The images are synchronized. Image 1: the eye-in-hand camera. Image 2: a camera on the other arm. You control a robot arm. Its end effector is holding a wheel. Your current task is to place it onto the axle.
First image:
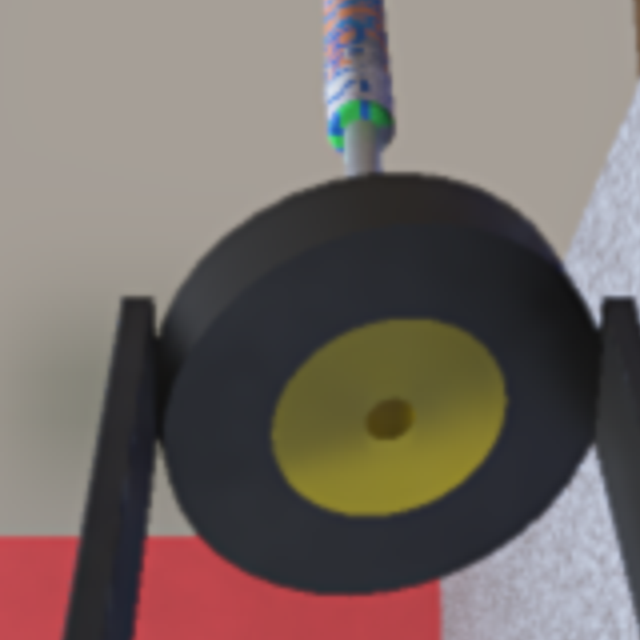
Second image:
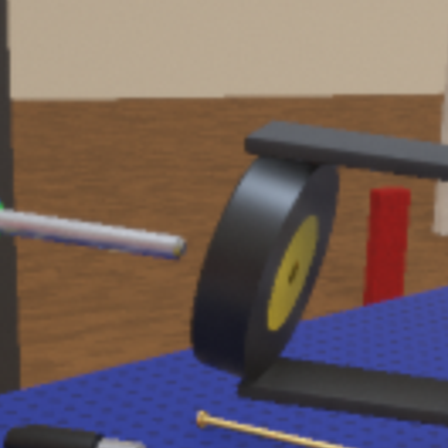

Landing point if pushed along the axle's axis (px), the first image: [361, 296]
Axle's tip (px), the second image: [183, 249]
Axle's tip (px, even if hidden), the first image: [371, 293]
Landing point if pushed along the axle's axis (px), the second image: [182, 244]
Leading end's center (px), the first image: [364, 357]
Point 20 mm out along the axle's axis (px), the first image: [377, 403]

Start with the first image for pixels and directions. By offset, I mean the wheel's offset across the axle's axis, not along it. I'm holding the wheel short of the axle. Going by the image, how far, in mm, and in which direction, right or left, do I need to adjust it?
1.1 mm, right

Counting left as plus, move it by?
-1.1 mm
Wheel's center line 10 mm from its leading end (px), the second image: [290, 271]

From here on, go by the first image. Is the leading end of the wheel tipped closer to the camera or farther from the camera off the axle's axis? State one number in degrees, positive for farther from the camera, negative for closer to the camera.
-1

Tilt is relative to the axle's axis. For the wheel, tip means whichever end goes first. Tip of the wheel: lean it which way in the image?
Right

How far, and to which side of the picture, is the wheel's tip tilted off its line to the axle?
12° to the left
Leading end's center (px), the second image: [241, 253]
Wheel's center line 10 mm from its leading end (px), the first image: [388, 415]
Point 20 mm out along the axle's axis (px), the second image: [284, 264]

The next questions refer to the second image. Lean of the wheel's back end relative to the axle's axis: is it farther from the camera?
Yes

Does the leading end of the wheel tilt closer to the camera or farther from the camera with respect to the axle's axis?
Closer
